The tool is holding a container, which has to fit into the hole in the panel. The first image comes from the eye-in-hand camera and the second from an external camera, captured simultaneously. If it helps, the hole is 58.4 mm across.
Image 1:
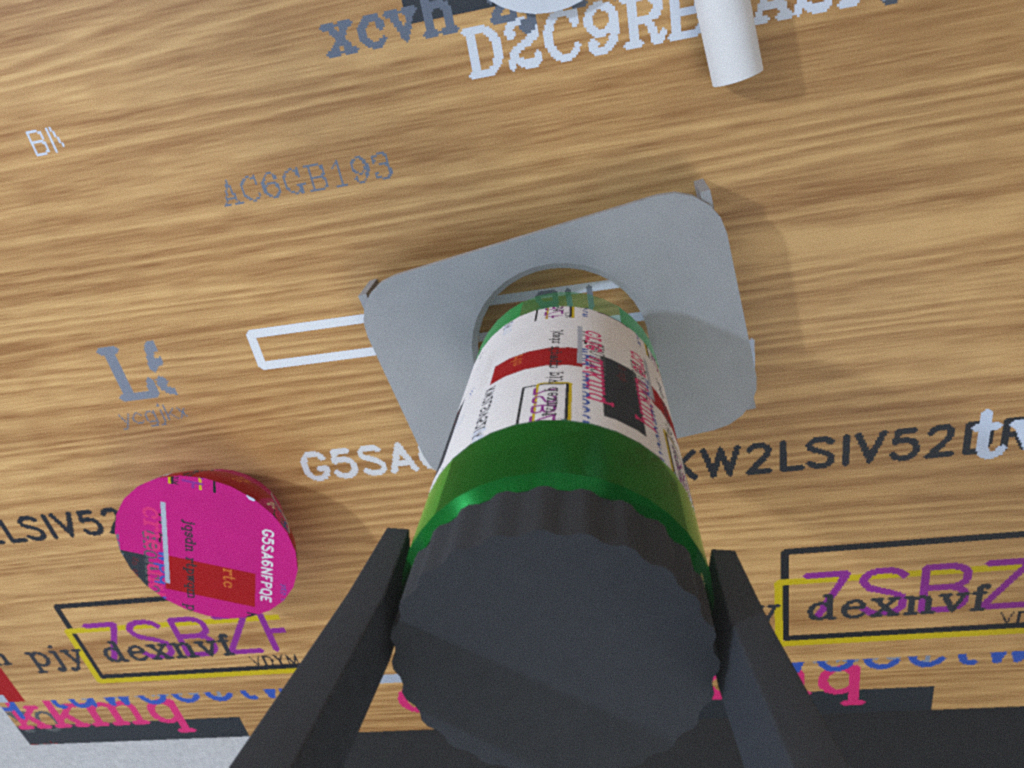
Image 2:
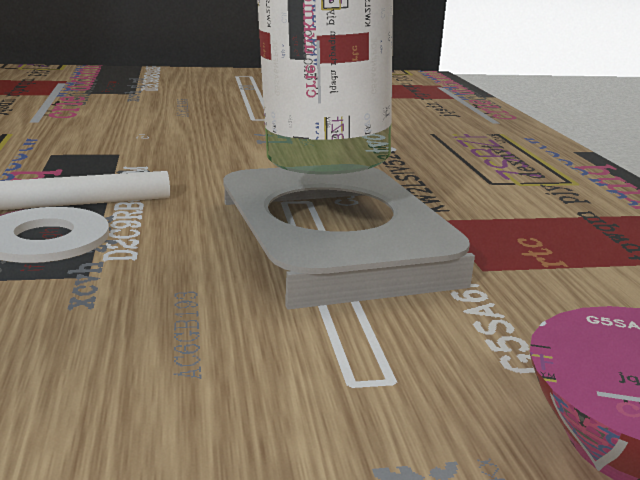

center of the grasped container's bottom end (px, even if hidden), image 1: (566, 377)
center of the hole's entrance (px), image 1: (562, 350)
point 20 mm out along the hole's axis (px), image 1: (560, 378)
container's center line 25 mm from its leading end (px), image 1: (564, 413)
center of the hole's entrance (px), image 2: (331, 205)
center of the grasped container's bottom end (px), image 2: (328, 156)
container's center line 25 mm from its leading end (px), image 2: (327, 101)
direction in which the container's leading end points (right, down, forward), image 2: [0.03, 0.92, 0.39]
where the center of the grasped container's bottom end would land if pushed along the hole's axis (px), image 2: (326, 204)
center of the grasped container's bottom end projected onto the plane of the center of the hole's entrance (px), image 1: (567, 345)
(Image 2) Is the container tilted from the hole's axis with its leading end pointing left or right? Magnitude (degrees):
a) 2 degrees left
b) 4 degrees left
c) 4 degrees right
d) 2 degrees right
c
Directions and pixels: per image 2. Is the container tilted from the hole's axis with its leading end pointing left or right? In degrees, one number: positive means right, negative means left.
4
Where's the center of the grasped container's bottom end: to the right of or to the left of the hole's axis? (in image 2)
left
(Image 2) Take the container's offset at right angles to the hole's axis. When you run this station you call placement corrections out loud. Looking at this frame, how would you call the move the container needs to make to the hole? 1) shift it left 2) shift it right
2
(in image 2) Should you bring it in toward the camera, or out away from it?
In toward the camera
